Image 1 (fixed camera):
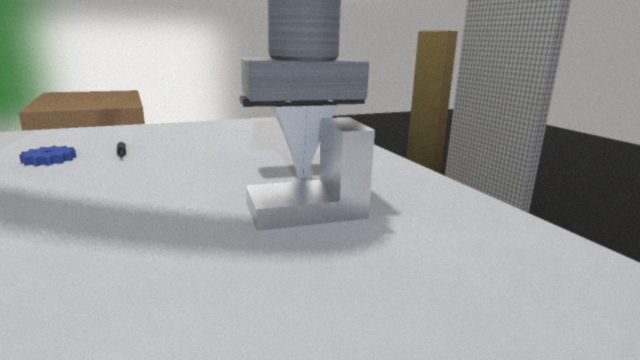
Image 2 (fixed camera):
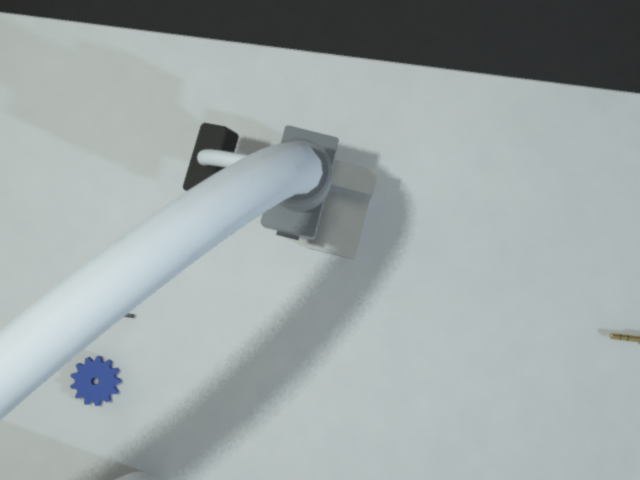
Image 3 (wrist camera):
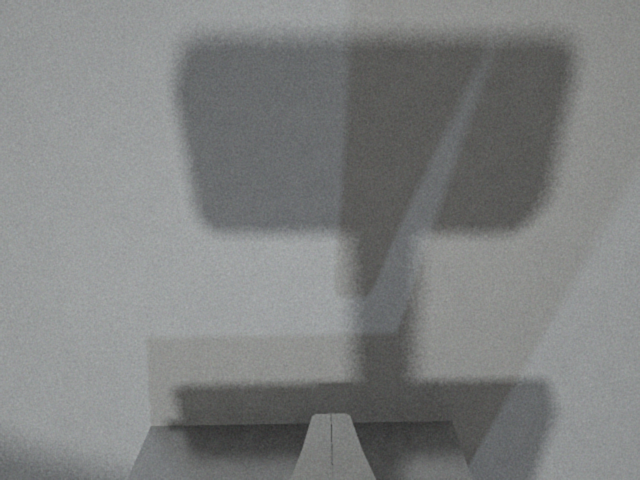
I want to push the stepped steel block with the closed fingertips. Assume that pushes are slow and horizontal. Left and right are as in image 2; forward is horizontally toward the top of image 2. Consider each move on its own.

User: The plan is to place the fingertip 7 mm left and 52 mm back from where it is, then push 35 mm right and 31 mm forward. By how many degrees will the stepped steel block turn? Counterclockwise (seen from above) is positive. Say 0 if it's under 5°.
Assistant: 17

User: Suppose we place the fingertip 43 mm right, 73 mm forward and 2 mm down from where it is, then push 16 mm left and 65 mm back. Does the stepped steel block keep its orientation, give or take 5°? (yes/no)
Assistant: no

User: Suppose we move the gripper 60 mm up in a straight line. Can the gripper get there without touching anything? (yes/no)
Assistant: yes

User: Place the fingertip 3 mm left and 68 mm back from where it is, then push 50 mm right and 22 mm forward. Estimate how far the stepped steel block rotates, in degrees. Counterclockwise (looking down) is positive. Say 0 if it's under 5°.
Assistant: 21

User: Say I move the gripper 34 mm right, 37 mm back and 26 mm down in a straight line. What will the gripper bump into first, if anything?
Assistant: The stepped steel block

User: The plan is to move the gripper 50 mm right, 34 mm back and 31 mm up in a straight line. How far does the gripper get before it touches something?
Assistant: About 10 mm

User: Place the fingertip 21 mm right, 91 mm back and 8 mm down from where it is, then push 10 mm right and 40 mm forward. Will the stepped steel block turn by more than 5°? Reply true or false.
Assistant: false

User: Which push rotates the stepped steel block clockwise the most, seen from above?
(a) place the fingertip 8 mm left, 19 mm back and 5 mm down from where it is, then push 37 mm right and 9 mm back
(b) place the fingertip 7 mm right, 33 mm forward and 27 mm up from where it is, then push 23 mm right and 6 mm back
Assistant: (b)

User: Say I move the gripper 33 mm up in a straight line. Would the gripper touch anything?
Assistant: No.
